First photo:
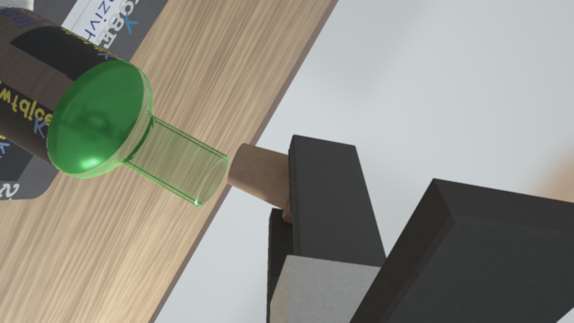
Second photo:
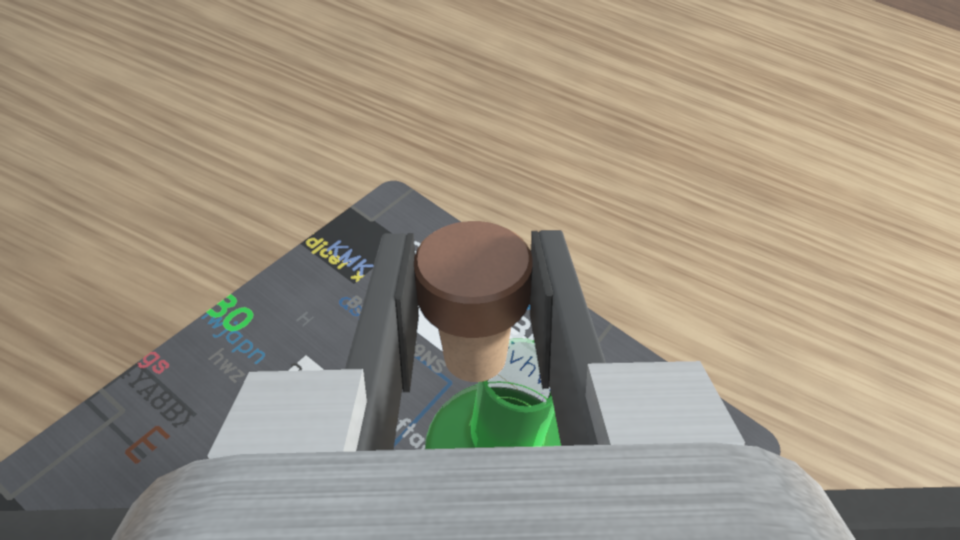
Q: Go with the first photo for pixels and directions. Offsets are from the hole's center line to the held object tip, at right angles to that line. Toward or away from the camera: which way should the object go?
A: Away from the camera
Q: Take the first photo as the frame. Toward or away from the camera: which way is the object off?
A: Toward the camera
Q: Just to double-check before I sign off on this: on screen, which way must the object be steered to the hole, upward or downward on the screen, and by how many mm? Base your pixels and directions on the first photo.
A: Downward, 10.1 mm
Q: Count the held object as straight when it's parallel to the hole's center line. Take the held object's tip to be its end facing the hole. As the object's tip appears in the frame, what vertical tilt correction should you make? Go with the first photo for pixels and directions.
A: Tip tilted up
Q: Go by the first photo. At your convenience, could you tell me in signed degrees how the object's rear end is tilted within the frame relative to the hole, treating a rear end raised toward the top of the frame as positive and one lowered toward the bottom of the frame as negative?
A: +8°
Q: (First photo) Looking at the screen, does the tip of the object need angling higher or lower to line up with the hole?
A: Higher
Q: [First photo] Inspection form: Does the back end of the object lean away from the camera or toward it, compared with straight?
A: The back end leans 2° away from the camera.
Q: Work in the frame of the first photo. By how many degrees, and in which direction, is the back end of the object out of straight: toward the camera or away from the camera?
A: 2°, away from the camera
